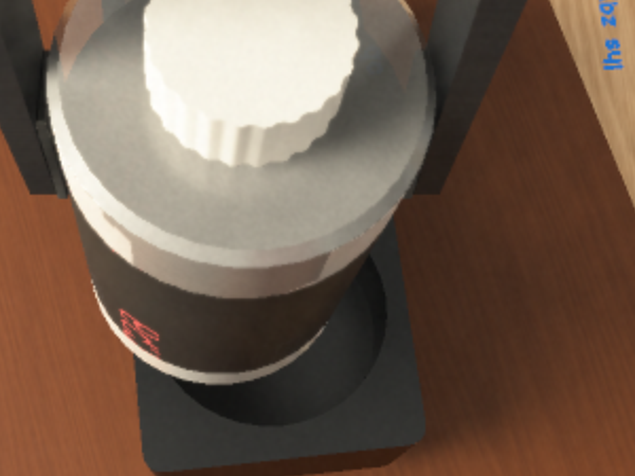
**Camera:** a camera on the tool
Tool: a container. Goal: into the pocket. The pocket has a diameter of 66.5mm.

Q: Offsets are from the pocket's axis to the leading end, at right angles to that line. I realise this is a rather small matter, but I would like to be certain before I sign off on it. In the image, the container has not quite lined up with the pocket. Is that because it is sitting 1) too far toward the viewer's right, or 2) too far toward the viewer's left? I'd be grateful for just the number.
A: 2

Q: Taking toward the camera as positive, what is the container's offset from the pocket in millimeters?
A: -1.1 mm

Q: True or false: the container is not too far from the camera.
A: False

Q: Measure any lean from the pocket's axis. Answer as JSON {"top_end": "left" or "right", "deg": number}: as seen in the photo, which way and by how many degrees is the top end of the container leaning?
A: {"top_end": "right", "deg": 4.1}
